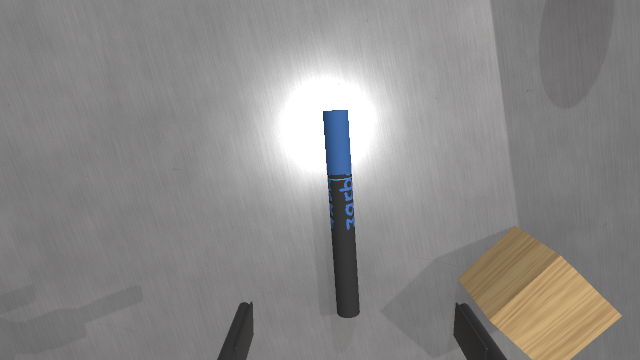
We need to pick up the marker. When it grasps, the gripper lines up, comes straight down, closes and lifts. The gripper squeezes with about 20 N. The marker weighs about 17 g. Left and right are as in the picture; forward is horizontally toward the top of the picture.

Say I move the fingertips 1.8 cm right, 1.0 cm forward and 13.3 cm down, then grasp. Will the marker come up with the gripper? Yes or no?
No

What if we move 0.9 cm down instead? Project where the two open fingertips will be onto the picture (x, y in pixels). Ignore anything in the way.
(258, 303) and (445, 304)

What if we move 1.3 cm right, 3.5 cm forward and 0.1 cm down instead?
(292, 210) and (503, 210)

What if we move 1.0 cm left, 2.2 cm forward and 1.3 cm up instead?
(205, 268) and (439, 269)

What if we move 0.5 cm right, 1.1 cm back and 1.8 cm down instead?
(276, 317) and (449, 317)

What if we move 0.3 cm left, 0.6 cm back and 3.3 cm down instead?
(261, 286) and (419, 287)

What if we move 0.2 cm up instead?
(252, 321) and (456, 322)

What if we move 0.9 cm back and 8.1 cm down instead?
(280, 249) and (401, 249)
